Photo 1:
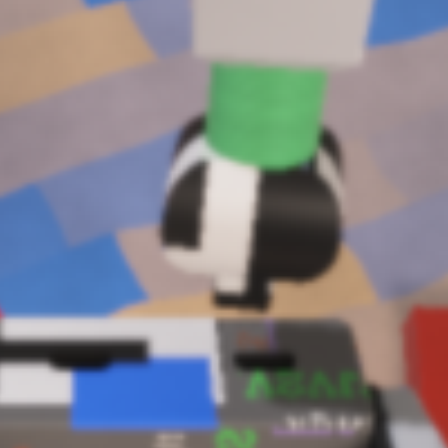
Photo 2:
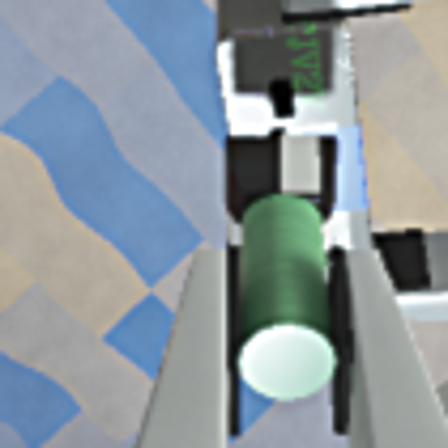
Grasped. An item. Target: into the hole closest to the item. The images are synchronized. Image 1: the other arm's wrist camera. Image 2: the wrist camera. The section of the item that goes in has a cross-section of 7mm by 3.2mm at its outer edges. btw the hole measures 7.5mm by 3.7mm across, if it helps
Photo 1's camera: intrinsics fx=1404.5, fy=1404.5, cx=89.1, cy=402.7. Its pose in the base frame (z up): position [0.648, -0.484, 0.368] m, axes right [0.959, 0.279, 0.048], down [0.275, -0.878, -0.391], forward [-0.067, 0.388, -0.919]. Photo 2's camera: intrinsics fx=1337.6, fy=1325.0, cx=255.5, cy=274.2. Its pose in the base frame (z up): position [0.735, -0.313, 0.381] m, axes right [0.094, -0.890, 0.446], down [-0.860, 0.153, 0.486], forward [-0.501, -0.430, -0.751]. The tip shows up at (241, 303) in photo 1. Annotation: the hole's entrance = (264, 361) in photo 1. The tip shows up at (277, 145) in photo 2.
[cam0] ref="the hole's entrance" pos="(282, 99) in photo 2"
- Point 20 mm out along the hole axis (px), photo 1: (279, 220)
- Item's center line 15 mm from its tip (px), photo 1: (254, 193)
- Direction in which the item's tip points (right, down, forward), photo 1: [-0.03, 0.76, 0.65]
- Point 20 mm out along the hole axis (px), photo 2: (286, 174)
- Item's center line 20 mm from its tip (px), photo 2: (281, 223)
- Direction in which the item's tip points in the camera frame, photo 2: [-0.01, -0.62, 0.78]
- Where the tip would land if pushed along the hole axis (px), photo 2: (276, 117)
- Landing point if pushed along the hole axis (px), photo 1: (236, 354)
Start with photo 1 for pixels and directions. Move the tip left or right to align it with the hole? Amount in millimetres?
3 mm right
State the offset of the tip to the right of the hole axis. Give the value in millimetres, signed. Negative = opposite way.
-3
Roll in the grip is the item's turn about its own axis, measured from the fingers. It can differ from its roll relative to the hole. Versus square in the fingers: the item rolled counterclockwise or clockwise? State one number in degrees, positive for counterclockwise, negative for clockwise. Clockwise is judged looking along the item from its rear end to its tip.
0
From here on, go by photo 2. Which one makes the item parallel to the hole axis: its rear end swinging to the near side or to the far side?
Far side
